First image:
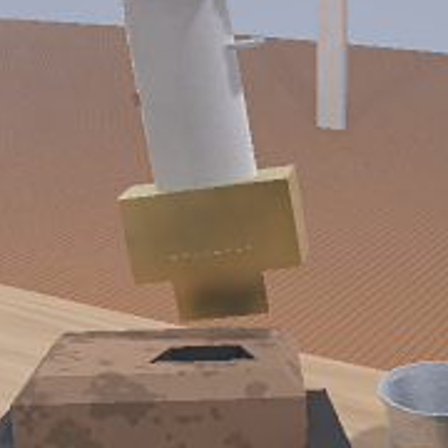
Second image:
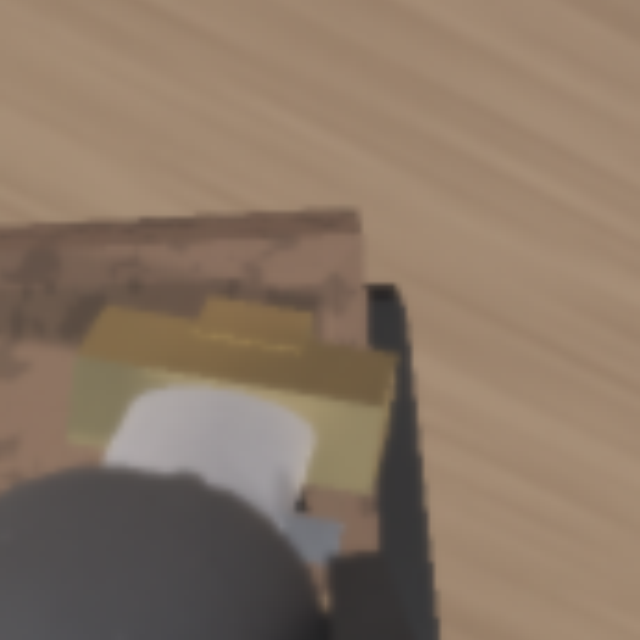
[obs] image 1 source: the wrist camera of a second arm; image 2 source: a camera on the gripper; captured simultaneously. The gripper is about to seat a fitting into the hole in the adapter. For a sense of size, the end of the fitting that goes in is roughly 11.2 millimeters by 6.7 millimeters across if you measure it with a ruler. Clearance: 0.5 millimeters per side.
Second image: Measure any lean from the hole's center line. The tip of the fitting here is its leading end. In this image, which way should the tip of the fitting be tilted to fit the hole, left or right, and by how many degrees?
Left, 8 degrees
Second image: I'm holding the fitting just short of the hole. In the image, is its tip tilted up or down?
Up
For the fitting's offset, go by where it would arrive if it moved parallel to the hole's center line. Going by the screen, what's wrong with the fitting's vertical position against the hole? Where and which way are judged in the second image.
It's high
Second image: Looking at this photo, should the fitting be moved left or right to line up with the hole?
It should be moved left.
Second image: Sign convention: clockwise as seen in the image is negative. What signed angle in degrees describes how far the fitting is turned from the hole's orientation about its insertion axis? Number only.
-11
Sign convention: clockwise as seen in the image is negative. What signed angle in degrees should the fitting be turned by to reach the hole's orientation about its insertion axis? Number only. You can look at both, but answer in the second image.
11
